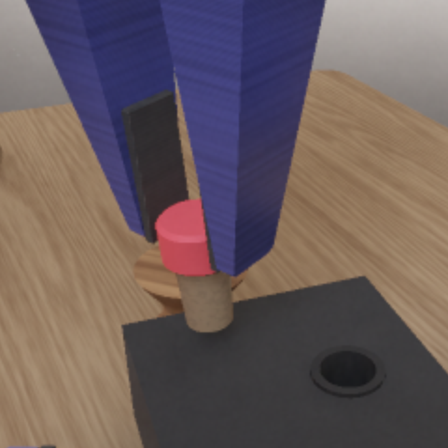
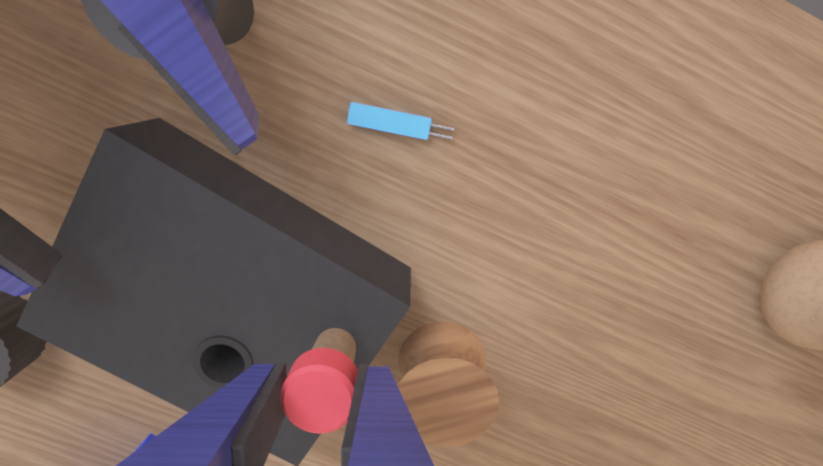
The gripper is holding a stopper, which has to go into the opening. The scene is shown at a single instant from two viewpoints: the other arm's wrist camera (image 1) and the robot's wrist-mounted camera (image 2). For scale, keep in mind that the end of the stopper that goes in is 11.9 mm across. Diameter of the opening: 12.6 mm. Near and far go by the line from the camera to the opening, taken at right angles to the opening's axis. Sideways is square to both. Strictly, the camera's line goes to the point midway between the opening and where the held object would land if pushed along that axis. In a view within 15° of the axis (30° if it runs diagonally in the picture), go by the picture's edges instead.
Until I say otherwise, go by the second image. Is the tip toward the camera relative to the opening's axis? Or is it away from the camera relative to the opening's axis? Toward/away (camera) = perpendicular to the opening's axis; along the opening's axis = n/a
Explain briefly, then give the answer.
The second image: tip at [335, 346], opening at [222, 363]
The first image: tip at [210, 317], opening at [348, 368]
Let g be the gap along the axis, d the offset away from the second image's camera, and s the offset to the right in the second image
s ≈ 26.0 mm
In the second image it looks -17.3 mm out along the axis: 0.61 g + 0.79 d - 0.11 s = -17.3
In the first image it looks -32.5 mm across the axis (right is positive): 0.84 d - 0.54 s = -32.5
Solving: g = 4.8 mm, d = -22.0 mm
Answer: Toward
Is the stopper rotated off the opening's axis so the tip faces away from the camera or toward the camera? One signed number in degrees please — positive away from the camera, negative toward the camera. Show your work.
Tip at [335, 346]
20 mm back along its center line: [323, 384]
If it were straight, that would be at [323, 391]
The difference has a component of 6.1 px toward the camera
At about 3.74 px/mm, that's 6.1 / 3.74 = 1.6 mm
Its tail end leans asin(1.6 / 20) = 5° that way, so its tip points away from the camera
Answer: 5
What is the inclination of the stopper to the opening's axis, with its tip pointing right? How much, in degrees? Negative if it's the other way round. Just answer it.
2
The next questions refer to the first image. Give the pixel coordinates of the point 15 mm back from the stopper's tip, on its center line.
[202, 264]
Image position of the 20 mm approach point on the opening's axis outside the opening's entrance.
[352, 294]
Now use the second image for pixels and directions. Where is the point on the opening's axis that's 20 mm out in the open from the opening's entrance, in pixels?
[193, 408]
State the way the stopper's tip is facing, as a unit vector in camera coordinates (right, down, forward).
[0.00, -0.22, 0.97]
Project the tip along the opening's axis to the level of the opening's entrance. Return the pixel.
[338, 338]
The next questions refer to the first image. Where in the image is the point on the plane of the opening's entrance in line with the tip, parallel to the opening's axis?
[211, 333]
